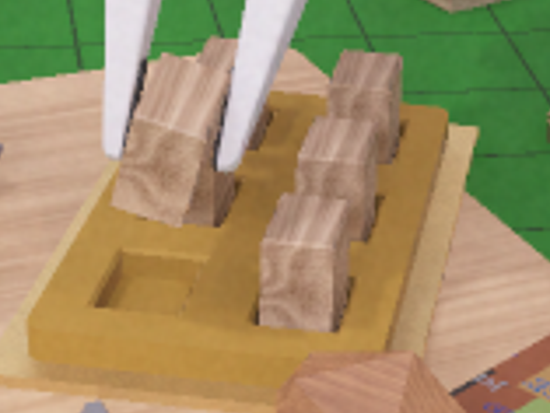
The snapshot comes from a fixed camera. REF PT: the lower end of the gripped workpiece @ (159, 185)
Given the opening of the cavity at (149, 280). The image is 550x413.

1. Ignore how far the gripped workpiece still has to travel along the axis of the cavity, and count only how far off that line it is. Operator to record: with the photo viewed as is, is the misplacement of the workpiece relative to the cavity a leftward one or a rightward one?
Rightward

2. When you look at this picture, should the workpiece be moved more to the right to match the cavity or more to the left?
left

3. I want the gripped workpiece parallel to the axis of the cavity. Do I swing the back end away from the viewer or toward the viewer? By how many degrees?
Away, 16 degrees

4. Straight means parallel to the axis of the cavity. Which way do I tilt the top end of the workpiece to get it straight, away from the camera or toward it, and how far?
Away from the camera, 16 degrees

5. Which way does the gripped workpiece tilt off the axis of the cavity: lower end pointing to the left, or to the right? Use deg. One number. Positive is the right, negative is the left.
-11

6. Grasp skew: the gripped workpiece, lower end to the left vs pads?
Yes

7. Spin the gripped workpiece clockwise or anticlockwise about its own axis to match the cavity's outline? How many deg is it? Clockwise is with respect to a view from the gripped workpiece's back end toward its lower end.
0 degrees

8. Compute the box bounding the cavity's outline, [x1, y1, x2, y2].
[91, 248, 203, 313]

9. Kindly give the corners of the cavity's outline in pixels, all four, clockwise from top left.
(122, 248), (203, 257), (177, 313), (91, 304)

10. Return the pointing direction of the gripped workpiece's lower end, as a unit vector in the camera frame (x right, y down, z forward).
[-0.27, 0.73, 0.63]

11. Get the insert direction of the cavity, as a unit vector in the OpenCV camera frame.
[-0.05, 0.90, 0.44]

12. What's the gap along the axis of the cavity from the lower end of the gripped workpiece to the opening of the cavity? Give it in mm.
33 mm

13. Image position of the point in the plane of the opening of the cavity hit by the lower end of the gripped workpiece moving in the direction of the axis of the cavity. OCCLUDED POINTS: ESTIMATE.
(159, 288)

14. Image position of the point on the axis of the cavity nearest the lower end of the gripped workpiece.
(148, 177)

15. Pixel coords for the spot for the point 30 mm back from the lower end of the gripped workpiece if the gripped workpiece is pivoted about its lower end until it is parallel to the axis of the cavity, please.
(159, 87)
